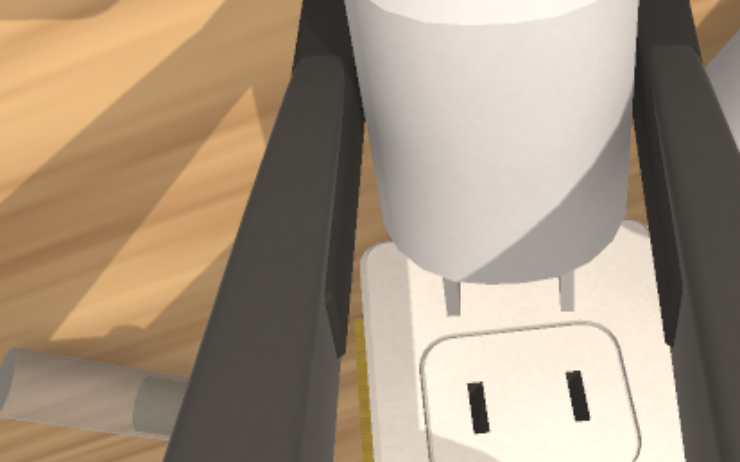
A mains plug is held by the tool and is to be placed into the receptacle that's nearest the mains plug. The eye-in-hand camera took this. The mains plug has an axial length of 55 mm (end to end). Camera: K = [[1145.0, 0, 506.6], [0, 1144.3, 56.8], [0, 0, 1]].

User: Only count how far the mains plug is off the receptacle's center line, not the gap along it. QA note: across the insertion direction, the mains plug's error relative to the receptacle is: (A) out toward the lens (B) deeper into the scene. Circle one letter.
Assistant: B

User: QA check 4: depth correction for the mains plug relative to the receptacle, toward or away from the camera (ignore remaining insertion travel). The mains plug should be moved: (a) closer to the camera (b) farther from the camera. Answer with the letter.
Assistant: a

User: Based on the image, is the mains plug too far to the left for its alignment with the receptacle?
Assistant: Yes

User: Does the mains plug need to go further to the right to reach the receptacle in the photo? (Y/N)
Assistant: Y

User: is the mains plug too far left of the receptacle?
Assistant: yes

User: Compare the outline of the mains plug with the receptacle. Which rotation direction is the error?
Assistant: Clockwise

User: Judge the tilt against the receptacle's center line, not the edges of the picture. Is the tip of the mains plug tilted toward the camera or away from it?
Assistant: toward

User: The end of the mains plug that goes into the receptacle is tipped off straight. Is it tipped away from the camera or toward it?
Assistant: toward

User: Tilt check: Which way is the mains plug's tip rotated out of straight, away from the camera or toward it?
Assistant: The tip is rotated 3° toward the camera.

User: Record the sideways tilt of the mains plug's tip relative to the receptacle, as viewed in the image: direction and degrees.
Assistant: Right, 5°
